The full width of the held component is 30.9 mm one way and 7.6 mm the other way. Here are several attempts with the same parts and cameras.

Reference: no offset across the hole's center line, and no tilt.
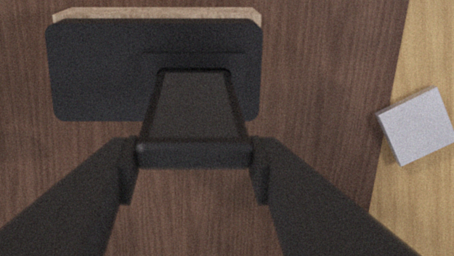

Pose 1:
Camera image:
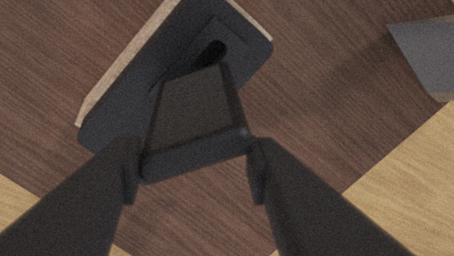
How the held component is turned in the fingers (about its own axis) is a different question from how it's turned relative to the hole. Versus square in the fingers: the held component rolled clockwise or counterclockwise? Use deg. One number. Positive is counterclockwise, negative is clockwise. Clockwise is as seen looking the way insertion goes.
20
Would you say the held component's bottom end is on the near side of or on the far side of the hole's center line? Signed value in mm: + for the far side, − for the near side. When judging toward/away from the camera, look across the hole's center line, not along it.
1.1
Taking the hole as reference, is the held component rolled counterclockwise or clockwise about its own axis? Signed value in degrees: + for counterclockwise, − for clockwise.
-30
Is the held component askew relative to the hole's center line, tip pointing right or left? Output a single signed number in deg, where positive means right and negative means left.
3

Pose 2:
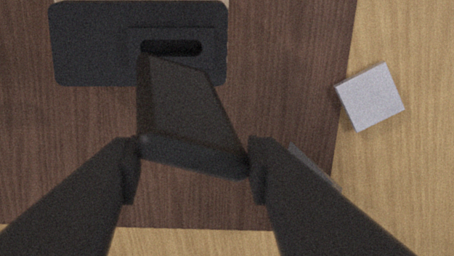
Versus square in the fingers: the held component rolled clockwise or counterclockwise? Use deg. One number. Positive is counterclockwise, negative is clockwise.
-19
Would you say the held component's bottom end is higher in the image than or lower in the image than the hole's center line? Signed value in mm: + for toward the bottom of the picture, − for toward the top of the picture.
0.1
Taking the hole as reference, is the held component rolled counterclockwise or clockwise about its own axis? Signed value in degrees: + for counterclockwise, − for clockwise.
-19
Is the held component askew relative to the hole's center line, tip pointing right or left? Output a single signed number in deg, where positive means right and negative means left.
-7

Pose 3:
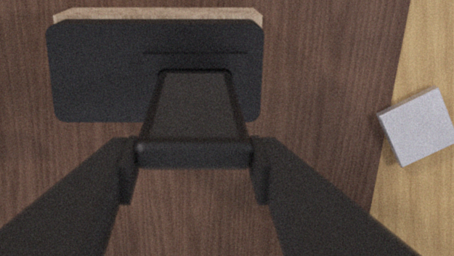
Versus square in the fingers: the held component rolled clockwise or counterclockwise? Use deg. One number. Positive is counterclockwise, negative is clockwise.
0
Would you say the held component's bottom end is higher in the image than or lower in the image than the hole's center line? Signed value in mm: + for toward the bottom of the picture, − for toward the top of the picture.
0.0
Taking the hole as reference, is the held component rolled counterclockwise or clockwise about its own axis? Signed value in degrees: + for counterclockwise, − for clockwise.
0
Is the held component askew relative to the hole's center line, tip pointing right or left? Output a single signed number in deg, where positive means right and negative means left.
0

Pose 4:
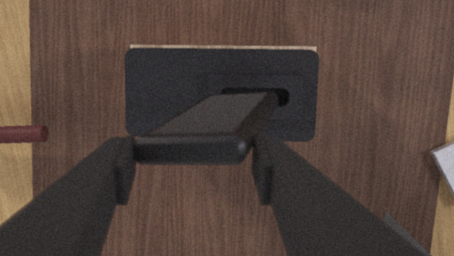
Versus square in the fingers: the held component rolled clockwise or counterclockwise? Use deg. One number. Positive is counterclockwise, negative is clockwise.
6
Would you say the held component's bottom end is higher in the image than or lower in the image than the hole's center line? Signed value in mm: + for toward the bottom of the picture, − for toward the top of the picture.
-0.3
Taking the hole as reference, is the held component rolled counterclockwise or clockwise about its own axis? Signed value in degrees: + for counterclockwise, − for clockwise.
6
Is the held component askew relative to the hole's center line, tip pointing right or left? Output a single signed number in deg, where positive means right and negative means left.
11

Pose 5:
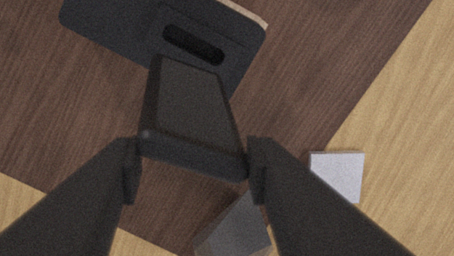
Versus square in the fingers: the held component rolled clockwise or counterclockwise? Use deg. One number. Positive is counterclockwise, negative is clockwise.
-20
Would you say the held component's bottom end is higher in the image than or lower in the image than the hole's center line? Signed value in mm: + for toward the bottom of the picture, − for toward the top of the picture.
5.9
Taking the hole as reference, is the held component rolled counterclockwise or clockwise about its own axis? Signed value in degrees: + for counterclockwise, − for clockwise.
7
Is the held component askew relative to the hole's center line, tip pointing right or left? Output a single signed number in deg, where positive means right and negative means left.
-3

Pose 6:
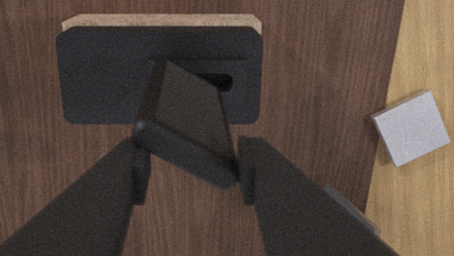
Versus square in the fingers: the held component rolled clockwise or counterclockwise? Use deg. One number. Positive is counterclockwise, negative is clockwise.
-31
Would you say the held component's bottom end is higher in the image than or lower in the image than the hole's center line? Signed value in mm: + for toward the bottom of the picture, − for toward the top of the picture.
-4.6
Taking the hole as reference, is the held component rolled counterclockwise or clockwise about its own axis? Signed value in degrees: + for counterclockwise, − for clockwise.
-31
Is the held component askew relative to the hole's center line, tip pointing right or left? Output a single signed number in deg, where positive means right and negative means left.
-1

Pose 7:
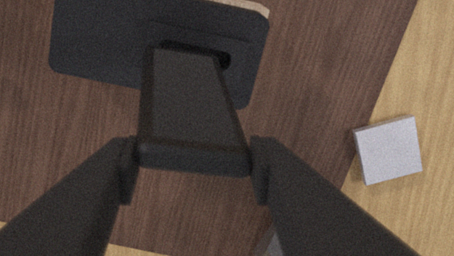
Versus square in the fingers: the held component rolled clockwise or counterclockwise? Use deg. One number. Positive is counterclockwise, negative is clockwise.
-11
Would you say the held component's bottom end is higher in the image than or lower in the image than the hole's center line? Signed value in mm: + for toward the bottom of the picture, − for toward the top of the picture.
-1.1
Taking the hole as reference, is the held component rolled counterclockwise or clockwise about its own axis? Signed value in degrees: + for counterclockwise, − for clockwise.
2
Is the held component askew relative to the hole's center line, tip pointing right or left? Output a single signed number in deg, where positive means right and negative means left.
-4
